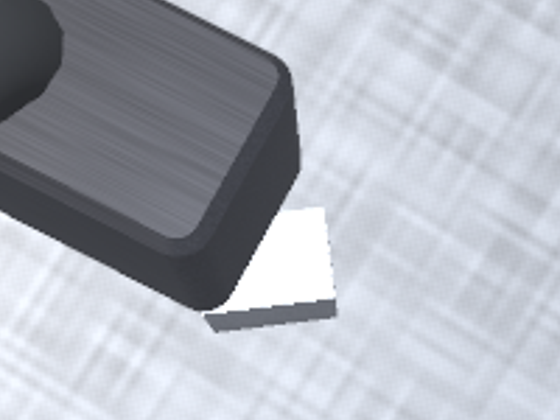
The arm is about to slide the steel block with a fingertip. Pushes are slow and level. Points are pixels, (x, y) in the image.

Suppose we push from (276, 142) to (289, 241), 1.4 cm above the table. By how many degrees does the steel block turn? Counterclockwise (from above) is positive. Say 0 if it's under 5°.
-34
